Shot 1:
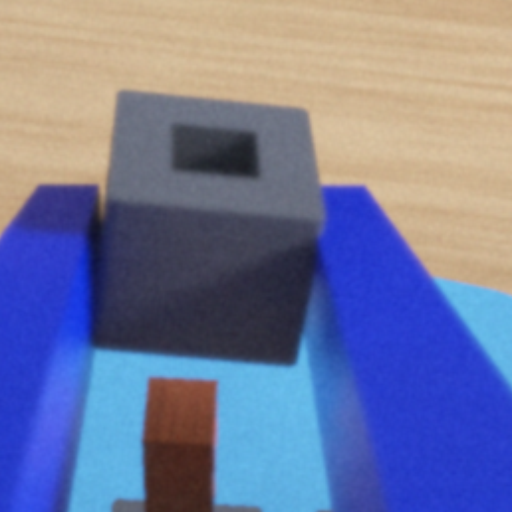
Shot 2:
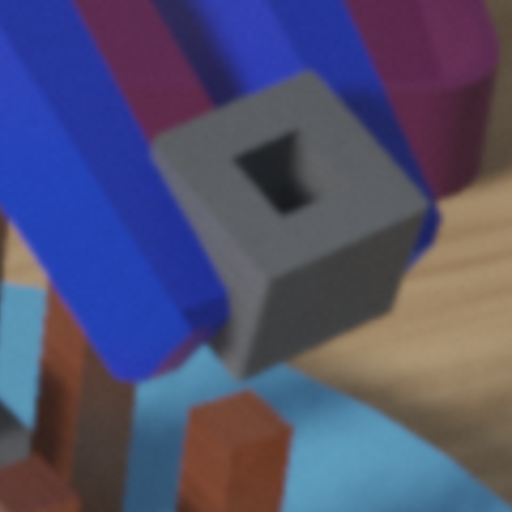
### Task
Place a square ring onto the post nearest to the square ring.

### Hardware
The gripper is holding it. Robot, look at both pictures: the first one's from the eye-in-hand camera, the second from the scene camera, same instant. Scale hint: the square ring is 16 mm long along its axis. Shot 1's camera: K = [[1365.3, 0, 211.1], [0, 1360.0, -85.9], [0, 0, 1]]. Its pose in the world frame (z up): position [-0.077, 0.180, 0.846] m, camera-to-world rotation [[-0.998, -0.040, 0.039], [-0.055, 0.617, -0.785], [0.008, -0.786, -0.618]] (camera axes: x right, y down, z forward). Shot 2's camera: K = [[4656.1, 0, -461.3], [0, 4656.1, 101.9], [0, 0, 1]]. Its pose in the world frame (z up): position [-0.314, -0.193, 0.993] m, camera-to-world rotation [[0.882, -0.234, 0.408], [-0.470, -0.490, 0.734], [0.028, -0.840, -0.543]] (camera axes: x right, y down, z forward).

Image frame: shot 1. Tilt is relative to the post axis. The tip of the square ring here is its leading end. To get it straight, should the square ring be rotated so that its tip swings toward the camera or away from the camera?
Away from the camera
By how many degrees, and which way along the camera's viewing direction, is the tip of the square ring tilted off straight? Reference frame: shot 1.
16° toward the camera
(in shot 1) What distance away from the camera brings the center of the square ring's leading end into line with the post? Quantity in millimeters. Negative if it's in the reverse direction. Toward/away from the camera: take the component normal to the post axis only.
-1
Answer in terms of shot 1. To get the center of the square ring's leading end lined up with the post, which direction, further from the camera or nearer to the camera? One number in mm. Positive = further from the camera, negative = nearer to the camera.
-1
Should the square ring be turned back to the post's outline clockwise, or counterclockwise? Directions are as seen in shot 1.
clockwise
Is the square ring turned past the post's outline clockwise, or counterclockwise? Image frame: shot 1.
counterclockwise
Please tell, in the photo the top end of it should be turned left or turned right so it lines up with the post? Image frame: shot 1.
left
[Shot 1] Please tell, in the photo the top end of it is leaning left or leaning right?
right
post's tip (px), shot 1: [180, 409]
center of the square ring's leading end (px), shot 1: [193, 293]
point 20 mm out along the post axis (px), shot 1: [179, 293]
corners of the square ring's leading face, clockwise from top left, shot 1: [100, 226], [283, 243], [298, 370], [88, 351]
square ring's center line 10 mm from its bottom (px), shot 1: [206, 208]
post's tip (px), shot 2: [241, 417]
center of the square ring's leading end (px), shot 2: [259, 279]
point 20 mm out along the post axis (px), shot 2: [264, 253]
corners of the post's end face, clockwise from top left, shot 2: [188, 407], [250, 387], [294, 428], [232, 448]
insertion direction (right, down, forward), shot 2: [-0.03, 0.84, 0.54]
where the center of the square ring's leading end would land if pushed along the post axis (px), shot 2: [238, 428]
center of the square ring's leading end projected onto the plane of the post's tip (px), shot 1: [193, 398]
